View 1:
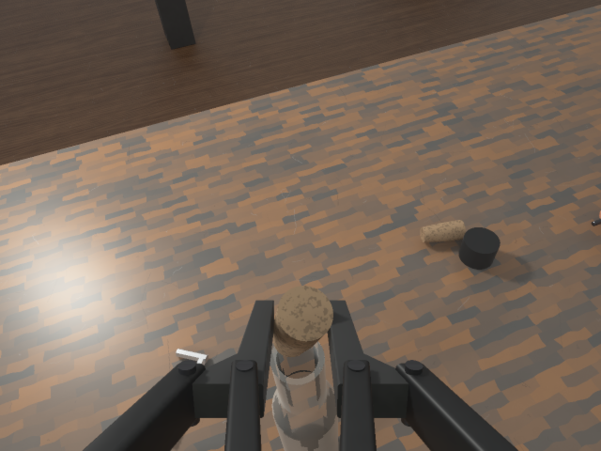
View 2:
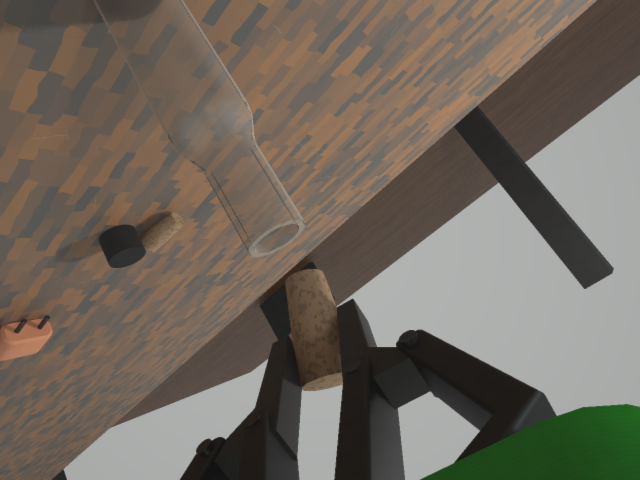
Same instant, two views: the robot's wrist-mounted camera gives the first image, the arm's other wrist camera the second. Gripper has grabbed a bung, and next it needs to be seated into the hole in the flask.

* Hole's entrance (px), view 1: [297, 357]
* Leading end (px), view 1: [290, 339]
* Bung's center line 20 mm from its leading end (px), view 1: [297, 326]
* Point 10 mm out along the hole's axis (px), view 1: [295, 347]
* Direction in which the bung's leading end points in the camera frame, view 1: [-0.15, 0.46, 0.87]
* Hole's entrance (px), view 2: [277, 238]
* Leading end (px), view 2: [304, 278]
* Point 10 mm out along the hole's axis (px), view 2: [290, 261]
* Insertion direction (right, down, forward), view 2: [-0.50, -0.81, 0.30]
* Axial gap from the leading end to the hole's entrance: 18.3 mm
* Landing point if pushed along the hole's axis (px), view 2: [279, 236]
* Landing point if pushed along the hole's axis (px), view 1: [294, 359]
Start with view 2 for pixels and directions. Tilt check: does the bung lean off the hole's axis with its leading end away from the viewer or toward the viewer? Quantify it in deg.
Away, 11 degrees
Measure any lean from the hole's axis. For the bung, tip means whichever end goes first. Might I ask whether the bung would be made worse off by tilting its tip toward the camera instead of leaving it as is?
No
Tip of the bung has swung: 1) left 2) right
2
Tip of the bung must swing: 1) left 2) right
1
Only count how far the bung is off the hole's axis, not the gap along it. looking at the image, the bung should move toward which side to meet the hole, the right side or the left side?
the left side
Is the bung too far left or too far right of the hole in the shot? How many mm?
Right, 1.2 mm
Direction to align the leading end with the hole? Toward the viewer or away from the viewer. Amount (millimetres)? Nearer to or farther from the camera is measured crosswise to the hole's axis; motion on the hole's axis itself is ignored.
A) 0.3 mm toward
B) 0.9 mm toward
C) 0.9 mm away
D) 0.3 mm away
C
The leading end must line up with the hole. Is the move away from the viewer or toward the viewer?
Away
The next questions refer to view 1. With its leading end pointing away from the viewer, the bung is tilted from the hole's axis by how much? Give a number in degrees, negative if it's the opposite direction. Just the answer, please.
16
